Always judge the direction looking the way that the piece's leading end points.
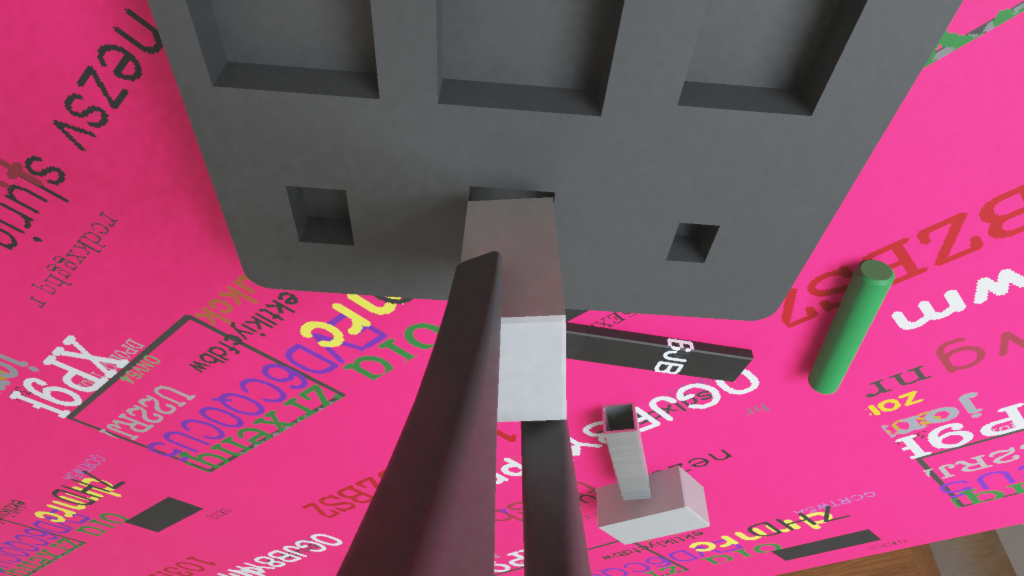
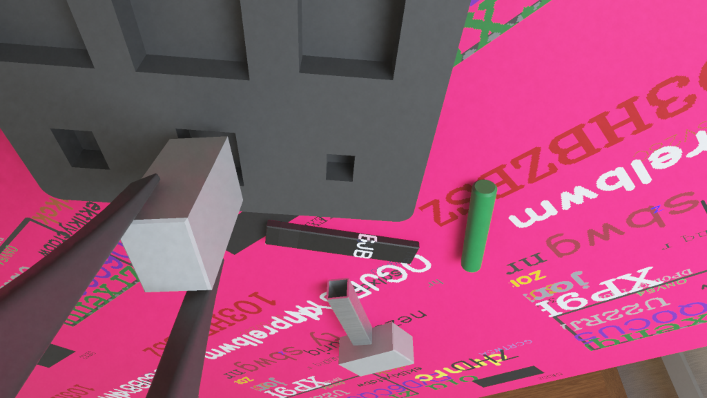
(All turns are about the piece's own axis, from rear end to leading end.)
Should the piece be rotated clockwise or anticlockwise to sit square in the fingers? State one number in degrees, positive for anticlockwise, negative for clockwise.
+19
